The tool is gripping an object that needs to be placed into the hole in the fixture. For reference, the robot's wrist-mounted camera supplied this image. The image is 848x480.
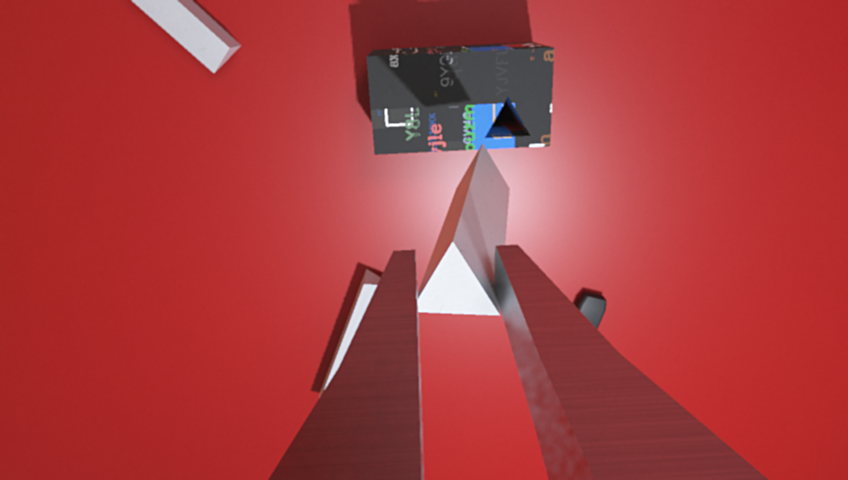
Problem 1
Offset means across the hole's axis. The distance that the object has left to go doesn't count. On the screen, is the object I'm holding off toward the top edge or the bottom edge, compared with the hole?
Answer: bottom

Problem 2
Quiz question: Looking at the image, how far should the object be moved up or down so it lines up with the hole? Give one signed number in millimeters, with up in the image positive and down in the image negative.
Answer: +8.8 mm

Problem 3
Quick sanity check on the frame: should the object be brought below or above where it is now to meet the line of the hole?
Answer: Above

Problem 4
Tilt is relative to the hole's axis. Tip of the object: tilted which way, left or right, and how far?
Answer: 11° to the right

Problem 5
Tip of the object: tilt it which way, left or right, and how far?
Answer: 11° to the left

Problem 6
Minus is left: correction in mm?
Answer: 18.4 mm

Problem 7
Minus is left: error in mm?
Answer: -18.4 mm

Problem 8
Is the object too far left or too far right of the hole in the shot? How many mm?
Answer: Left, 18.4 mm
